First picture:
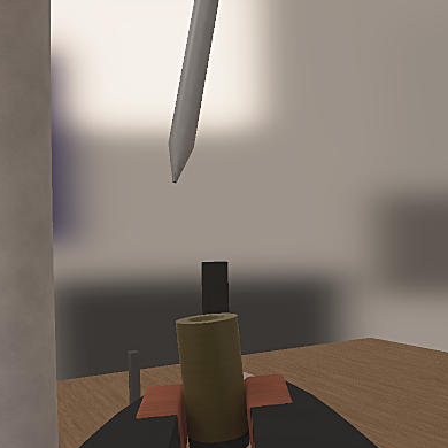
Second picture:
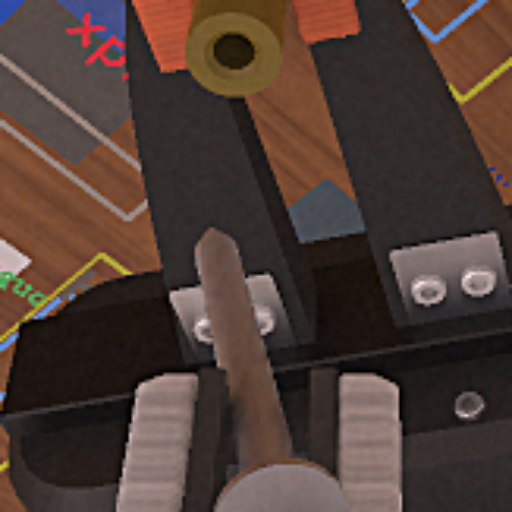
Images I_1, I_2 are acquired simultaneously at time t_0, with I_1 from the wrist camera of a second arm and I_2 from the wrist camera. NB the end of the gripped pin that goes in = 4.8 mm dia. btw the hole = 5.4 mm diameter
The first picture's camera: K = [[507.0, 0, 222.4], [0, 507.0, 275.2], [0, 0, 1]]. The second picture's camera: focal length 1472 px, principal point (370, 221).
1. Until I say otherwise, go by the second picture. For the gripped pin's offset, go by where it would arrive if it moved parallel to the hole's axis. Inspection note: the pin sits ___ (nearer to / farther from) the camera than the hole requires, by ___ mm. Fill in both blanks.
Farther from, 7.5 mm

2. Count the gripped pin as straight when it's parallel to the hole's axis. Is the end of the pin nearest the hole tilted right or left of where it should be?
left

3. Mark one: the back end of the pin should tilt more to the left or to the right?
left

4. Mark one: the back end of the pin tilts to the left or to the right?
right

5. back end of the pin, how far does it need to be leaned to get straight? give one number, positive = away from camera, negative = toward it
+18.5°
